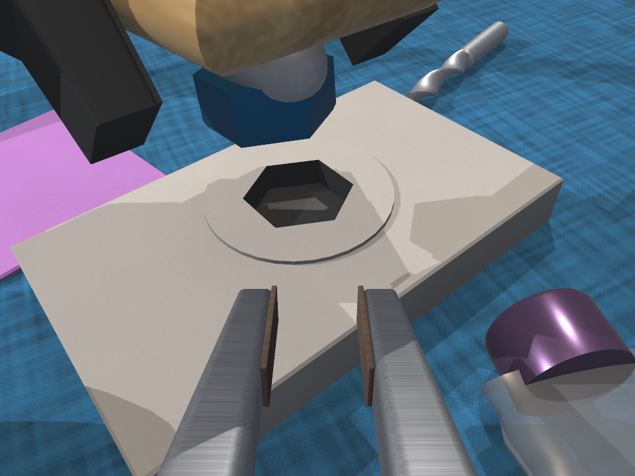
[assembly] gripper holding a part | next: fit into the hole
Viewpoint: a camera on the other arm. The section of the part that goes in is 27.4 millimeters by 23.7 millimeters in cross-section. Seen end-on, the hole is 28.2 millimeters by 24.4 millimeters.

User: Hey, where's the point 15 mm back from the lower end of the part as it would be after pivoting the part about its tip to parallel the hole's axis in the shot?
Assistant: (263, 47)

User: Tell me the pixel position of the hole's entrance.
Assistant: (298, 191)

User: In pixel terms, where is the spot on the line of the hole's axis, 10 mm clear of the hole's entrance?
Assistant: (296, 158)

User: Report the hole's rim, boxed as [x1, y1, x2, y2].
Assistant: [245, 160, 351, 226]

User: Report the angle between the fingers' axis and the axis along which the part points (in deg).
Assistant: 39

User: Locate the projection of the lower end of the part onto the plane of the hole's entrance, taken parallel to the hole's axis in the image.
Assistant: (281, 212)

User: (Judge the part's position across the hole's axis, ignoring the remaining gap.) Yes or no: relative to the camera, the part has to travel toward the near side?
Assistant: No

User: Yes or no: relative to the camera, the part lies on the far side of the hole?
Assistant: No

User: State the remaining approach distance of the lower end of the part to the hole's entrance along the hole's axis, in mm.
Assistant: 26.2 mm

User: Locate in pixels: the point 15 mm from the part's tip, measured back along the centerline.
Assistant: (260, 44)

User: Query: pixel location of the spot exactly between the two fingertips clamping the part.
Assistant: (277, 80)

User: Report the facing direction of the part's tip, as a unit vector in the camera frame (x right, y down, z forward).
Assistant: [0.08, 0.78, 0.62]

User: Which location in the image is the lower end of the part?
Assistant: (271, 118)

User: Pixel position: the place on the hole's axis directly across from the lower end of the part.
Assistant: (291, 97)

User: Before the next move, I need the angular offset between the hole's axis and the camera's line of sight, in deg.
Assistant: 50

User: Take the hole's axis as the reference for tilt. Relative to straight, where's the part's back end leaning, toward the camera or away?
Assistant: It's leaning away from the camera.

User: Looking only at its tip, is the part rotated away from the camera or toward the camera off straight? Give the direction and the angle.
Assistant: Toward the camera, 7°

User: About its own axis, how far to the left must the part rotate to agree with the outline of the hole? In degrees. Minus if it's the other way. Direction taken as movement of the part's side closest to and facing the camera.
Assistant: 0
